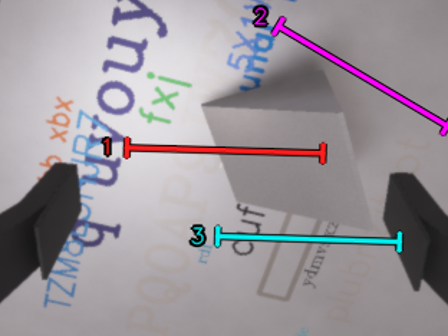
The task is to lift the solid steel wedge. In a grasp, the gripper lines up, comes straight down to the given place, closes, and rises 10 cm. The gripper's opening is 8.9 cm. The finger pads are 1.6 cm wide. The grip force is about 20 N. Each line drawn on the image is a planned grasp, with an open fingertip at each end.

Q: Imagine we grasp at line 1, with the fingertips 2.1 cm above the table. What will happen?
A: A finger hits the solid steel wedge on the way in.
